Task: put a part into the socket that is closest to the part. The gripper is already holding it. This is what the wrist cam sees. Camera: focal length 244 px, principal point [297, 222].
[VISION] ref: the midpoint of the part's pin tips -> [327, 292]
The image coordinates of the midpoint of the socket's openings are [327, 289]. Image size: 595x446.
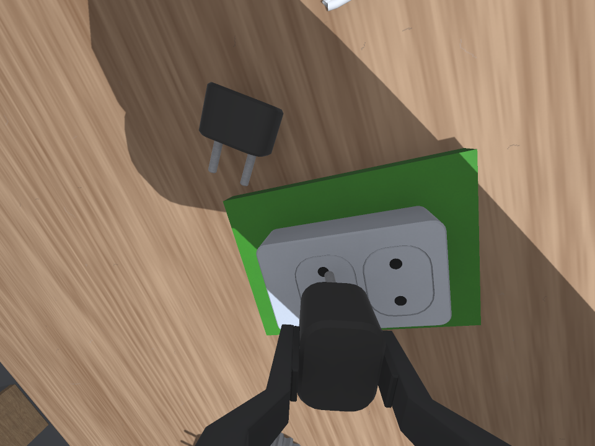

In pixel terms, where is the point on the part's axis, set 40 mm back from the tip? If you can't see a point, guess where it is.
[339, 366]
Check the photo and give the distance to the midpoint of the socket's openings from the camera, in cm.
12.1 cm
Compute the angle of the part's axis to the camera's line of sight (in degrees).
34 deg
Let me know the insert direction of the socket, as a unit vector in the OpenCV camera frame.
[0.19, -0.32, 0.93]
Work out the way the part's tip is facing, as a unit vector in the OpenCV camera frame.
[0.02, -0.30, 0.95]
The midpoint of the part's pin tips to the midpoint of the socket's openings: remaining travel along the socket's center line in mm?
2.6 mm
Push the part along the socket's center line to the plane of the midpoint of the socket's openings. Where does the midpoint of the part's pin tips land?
[327, 289]
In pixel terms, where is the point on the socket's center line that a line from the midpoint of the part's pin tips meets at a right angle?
[326, 292]
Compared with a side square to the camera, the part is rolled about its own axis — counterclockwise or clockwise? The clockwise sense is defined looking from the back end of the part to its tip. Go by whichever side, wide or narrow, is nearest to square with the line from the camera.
clockwise
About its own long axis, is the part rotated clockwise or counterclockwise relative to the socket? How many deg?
clockwise, 16 deg
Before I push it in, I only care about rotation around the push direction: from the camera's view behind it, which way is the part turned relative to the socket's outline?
Clockwise
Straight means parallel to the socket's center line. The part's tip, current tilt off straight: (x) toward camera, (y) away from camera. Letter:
y
